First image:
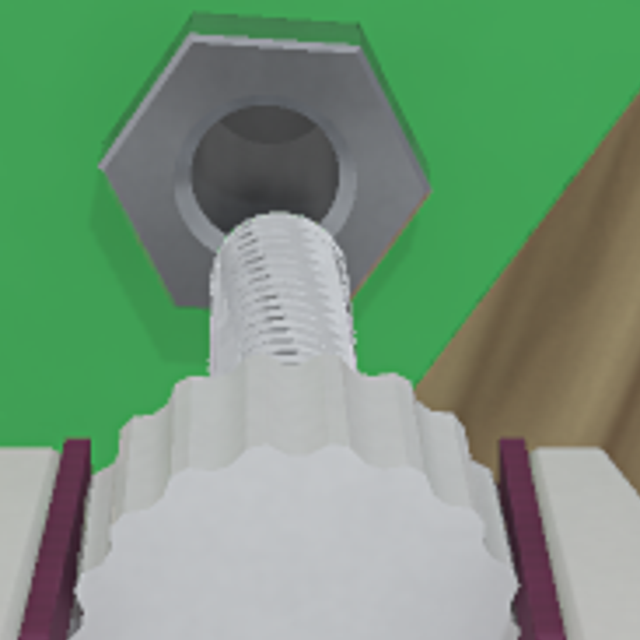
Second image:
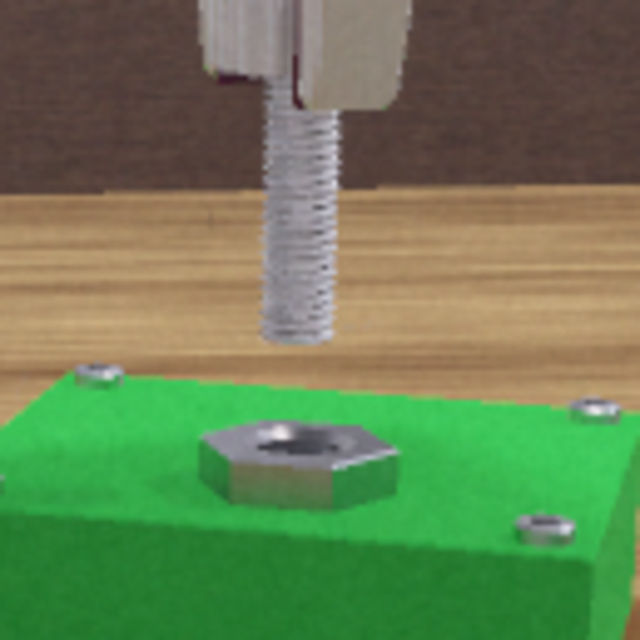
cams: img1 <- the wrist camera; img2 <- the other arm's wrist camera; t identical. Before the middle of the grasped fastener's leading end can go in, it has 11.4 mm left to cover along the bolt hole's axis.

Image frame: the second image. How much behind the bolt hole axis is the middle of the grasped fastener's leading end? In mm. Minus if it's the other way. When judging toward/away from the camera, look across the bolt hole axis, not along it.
-1.4

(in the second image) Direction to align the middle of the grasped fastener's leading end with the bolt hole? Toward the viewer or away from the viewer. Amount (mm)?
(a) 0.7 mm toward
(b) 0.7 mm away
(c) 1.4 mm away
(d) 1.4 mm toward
c

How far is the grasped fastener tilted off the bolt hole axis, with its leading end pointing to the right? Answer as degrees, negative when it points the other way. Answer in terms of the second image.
1

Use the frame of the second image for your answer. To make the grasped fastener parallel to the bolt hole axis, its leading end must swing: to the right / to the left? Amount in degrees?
left, 1 degree

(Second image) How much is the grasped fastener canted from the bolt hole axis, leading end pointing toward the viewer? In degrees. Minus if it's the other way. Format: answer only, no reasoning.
-2

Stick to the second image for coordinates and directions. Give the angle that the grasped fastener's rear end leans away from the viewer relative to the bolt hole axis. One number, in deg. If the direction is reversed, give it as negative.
-2

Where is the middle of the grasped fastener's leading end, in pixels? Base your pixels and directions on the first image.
(278, 272)

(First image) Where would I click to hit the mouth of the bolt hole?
(264, 181)

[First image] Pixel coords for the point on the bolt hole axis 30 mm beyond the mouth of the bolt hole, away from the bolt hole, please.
(252, 401)

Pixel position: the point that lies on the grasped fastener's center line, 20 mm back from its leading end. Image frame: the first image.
(287, 448)

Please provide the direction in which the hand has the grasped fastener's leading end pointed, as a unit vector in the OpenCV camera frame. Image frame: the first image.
[-0.04, -0.29, 0.96]

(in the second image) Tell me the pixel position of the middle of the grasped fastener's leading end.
(296, 337)

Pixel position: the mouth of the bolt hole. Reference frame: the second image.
(298, 441)

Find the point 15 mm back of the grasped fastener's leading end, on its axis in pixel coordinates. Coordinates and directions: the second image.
(300, 195)

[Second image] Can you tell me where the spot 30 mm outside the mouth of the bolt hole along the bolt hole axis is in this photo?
(309, 157)

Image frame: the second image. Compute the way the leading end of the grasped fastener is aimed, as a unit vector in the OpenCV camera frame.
[0.01, 0.95, 0.32]

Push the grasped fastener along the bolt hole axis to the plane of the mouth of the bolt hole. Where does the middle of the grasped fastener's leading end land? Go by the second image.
(292, 444)

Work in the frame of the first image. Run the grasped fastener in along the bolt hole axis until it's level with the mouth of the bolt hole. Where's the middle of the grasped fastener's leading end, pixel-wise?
(281, 199)

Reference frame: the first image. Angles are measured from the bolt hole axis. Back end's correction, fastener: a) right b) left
b

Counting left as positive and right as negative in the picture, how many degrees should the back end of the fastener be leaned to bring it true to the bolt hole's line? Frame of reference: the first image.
2°
